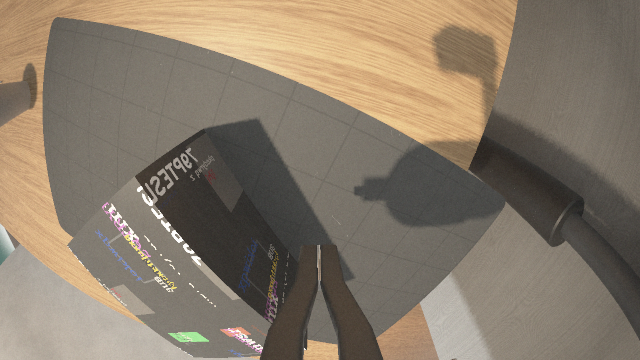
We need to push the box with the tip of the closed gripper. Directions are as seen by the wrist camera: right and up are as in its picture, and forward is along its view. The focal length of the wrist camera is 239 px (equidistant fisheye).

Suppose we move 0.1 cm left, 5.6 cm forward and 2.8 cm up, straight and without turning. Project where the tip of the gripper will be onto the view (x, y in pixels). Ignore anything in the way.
(317, 196)

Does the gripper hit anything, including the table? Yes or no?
No

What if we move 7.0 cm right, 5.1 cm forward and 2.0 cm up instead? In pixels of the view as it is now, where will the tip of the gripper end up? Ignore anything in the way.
(404, 206)

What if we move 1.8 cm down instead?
(318, 278)

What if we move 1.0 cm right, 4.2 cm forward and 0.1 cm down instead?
(331, 235)
